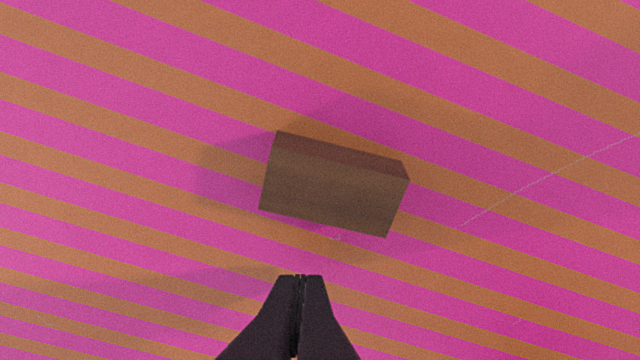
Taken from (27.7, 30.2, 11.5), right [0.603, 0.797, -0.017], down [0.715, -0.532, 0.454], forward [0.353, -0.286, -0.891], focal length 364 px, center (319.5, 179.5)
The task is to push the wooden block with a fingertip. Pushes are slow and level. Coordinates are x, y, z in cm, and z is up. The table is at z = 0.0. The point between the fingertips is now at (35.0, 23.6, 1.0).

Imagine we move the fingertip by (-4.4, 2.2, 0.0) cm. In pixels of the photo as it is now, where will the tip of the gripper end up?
(268, 172)

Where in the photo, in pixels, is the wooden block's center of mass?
(331, 184)

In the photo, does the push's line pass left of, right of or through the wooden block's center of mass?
Left of it

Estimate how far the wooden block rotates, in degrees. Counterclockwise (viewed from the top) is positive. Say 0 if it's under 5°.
-41

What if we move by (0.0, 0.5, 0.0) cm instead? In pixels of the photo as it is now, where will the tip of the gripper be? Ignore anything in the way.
(310, 279)

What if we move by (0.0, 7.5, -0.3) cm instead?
(479, 176)

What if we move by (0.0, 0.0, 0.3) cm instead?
(300, 291)

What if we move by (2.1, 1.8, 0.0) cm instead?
(370, 297)

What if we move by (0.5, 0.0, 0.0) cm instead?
(308, 292)
